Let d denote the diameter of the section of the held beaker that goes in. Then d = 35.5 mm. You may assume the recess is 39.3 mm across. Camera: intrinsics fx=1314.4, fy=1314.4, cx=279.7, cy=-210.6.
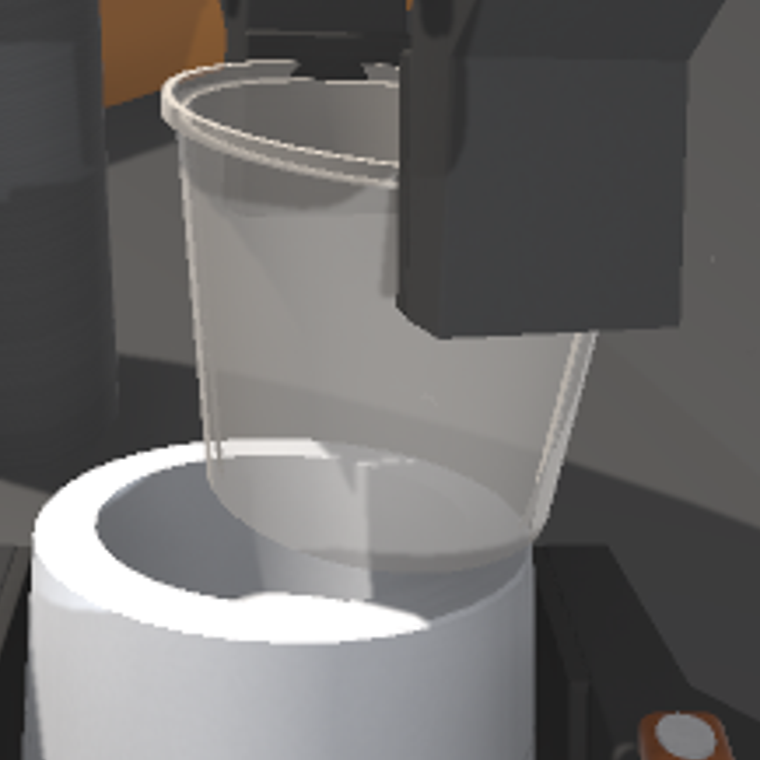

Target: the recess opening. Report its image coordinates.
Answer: x=283, y=519
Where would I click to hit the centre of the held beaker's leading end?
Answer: x=375, y=477
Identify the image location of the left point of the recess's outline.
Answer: x=98, y=511
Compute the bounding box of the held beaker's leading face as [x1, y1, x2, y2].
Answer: [207, 402, 546, 572]
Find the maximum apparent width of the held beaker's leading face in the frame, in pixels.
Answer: 345 px
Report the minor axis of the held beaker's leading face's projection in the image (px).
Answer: 163 px
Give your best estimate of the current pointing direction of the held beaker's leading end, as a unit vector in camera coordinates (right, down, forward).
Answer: [-0.09, 1.00, -0.03]
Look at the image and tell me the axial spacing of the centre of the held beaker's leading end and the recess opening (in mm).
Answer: 4.9 mm
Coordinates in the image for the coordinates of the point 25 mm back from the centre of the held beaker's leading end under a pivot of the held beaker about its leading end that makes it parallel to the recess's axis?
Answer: x=378, y=228
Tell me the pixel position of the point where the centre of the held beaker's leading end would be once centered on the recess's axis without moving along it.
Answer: x=284, y=469
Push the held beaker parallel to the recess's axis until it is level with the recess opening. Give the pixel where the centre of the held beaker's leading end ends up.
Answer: x=374, y=527
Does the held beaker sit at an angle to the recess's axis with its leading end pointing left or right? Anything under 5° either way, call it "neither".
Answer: neither
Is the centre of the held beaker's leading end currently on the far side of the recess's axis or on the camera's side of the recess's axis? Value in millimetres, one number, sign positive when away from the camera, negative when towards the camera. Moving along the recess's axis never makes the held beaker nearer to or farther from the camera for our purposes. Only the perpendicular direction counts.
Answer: -1.0
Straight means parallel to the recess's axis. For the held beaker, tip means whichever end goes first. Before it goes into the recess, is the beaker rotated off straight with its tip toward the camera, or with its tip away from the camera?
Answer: It's rotated with its tip away from the camera.
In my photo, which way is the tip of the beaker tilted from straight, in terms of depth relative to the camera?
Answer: Away from the camera
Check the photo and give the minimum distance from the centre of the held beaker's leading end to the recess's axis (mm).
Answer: 9.6 mm
